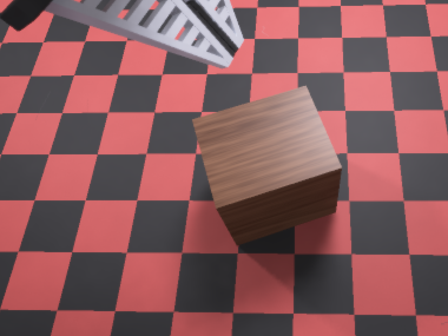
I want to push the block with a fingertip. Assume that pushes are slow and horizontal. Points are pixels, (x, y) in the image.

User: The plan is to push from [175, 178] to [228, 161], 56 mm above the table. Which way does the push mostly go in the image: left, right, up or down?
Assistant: right

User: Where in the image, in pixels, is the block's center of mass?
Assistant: [269, 169]

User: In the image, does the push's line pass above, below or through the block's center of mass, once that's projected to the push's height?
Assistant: Through it

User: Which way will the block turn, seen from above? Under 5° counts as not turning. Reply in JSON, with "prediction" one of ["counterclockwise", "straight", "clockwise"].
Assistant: {"prediction": "straight"}
